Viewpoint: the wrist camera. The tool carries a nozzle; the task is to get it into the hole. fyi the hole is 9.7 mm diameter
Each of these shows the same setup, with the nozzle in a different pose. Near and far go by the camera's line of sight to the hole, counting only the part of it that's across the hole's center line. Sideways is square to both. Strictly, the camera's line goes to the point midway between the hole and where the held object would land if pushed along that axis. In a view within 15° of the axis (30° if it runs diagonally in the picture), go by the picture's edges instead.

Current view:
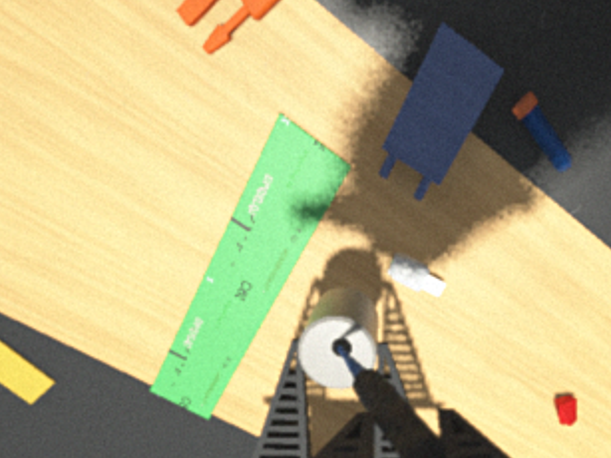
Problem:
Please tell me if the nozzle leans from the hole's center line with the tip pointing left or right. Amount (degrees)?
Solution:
left, 16 degrees
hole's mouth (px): (341, 347)
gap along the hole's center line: 8.6 mm

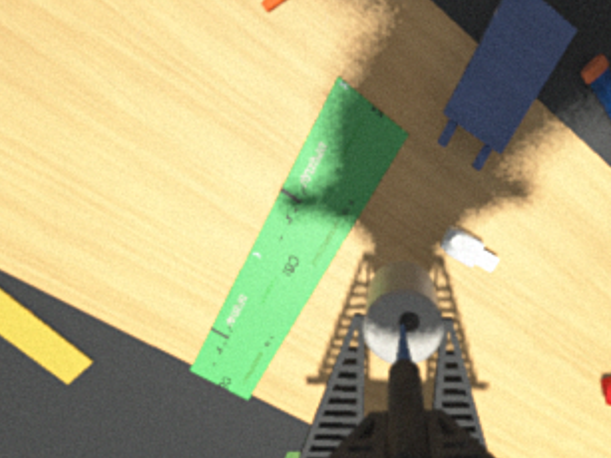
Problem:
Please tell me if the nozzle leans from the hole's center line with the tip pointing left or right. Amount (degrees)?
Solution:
0 degrees
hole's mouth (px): (409, 322)
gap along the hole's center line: 2.6 mm

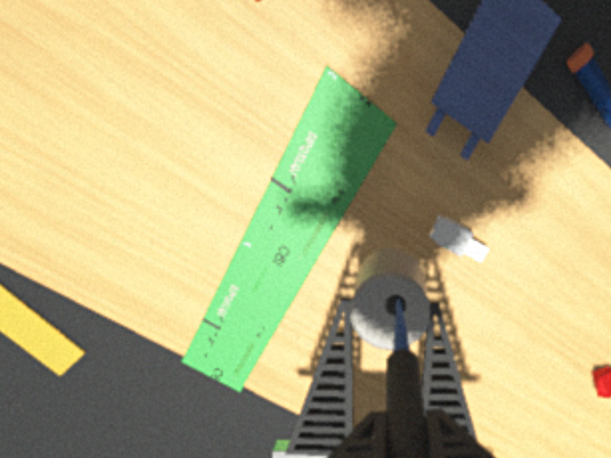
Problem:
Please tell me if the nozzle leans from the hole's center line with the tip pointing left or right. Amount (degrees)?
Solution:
left, 1 degree
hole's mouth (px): (395, 305)
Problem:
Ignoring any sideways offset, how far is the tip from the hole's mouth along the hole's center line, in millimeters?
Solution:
Unclear at this size: probably 0 to 22 mm. A closer look would settle it.

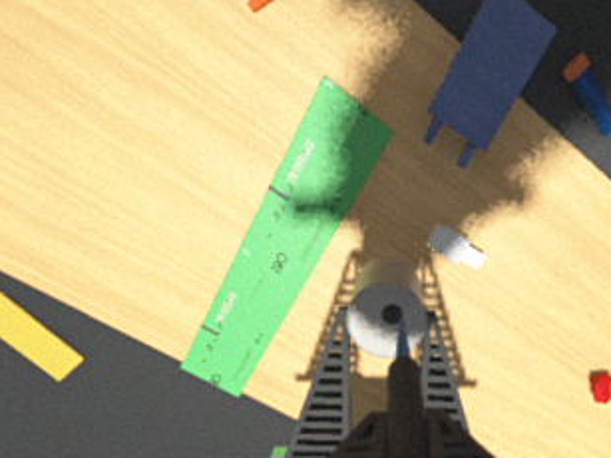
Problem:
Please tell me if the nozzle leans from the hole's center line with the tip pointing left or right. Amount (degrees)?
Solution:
0 degrees
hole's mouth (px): (392, 314)
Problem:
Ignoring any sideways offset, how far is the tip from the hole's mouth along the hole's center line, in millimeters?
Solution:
Unclear at this size: probably 0 to 20 mm. A closer look would settle it.

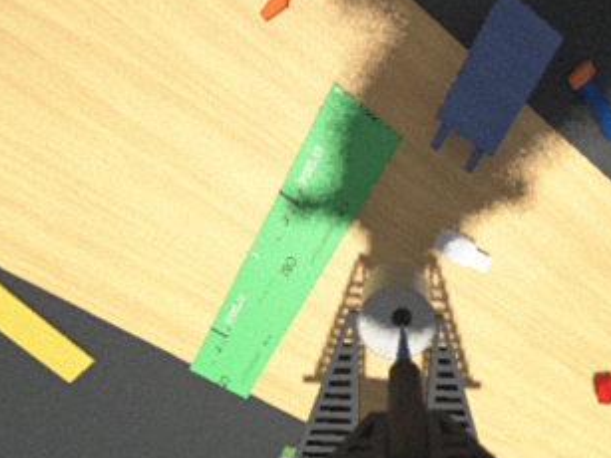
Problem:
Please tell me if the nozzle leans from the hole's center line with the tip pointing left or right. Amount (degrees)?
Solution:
0 degrees
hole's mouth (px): (401, 318)
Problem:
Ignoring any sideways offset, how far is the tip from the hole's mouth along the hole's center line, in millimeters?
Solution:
Unclear at this size: probably 0 to 23 mm. A closer look would settle it.

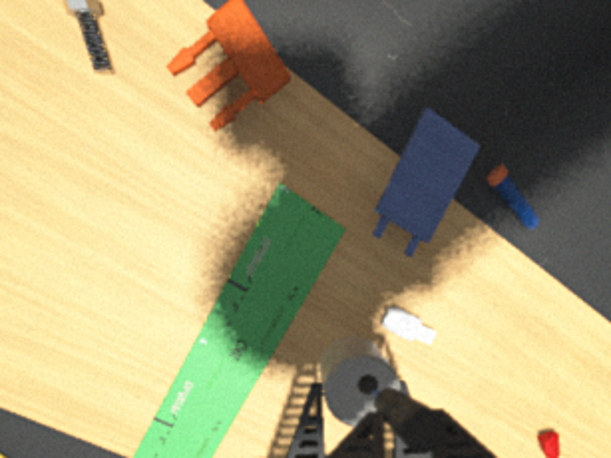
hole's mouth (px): (368, 384)
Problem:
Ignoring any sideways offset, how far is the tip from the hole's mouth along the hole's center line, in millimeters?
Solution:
Unclear at this size: probably 0 to 19 mm. A closer look would settle it.

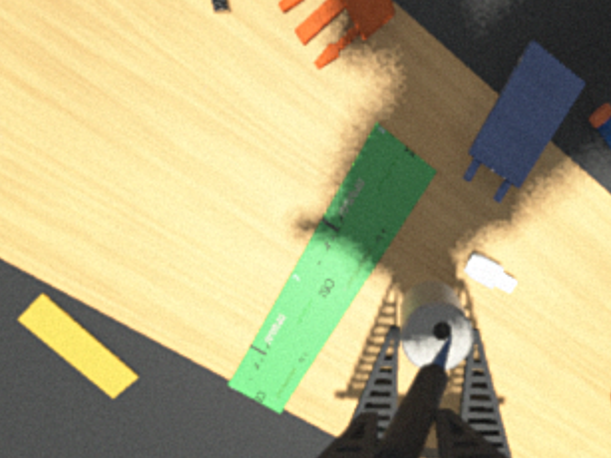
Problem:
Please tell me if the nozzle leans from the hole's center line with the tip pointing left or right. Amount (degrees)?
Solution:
right, 13 degrees
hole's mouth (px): (442, 331)
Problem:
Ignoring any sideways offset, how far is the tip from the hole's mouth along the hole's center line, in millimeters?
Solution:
Unclear at this size: probably 15 to 40 mm. A closer look would settle it.

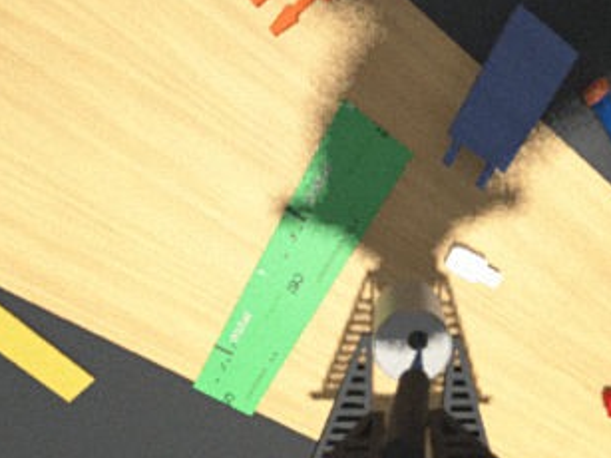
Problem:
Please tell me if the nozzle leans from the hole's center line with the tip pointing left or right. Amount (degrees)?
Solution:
right, 5 degrees
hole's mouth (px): (418, 340)
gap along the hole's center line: 0.3 mm
